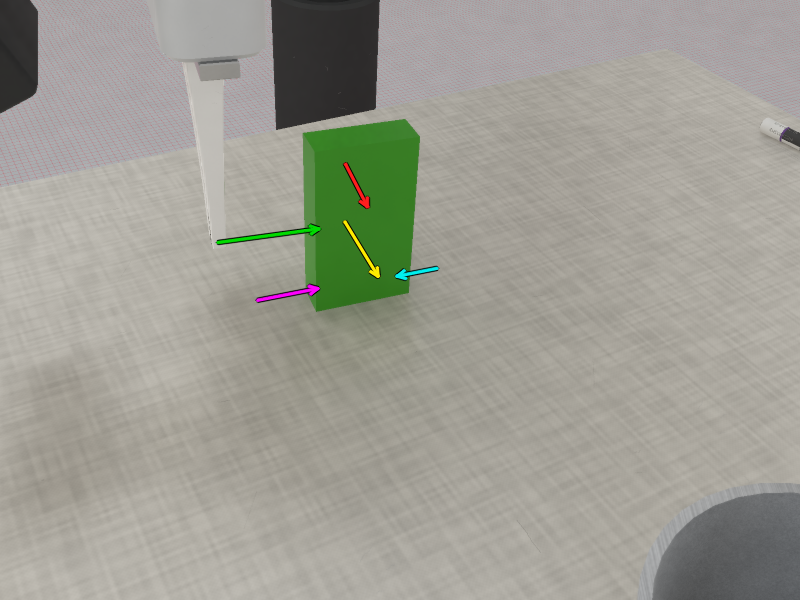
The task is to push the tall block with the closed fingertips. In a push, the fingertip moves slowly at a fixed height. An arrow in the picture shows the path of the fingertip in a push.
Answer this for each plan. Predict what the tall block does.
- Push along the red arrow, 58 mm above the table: It starts to tip over.
